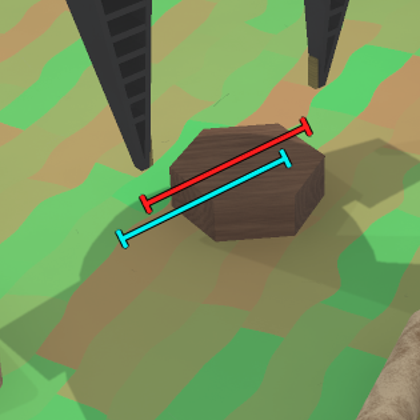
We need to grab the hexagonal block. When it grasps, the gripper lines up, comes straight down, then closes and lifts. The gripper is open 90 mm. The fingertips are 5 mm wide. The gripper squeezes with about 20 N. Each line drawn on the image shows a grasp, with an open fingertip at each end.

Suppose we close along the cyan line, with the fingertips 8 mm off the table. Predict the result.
A finger hits the hexagonal block on the way in.
